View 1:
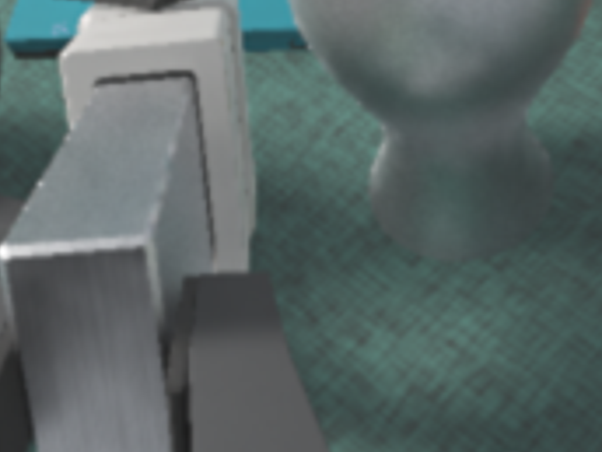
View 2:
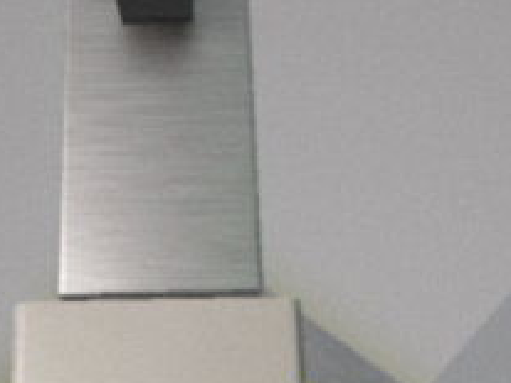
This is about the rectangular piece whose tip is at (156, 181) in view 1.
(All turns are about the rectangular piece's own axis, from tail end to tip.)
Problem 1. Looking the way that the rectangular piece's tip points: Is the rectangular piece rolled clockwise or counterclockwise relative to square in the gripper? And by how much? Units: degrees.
counterclockwise, 3°
